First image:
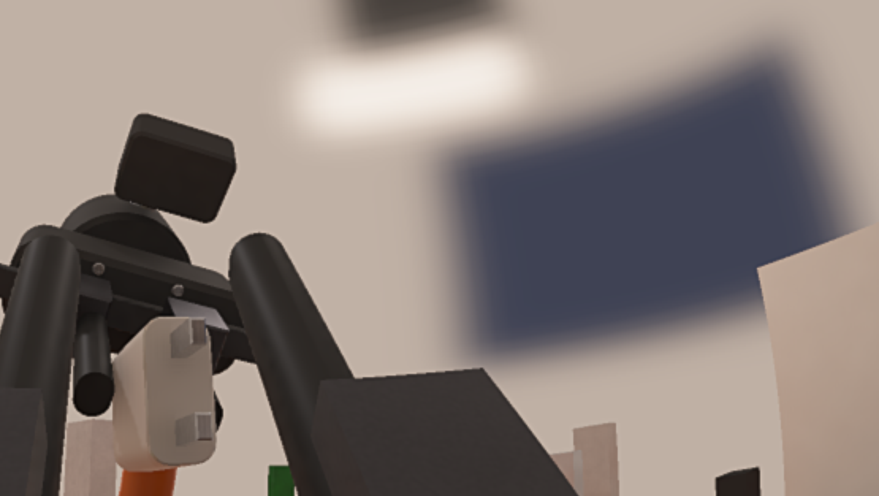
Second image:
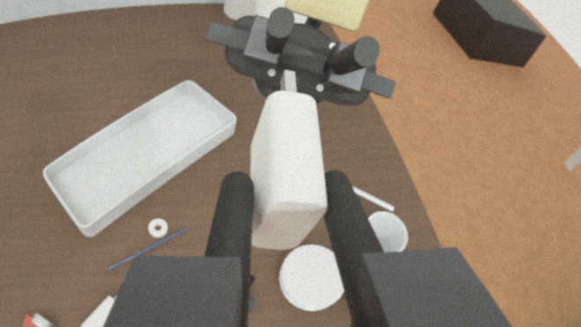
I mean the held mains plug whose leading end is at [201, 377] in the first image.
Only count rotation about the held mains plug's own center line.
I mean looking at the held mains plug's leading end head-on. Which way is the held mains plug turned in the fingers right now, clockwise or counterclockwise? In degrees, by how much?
Counterclockwise, 13.8°
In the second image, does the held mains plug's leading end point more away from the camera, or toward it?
Away
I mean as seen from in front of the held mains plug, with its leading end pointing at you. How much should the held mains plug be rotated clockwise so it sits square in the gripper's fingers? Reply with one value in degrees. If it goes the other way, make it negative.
13.8
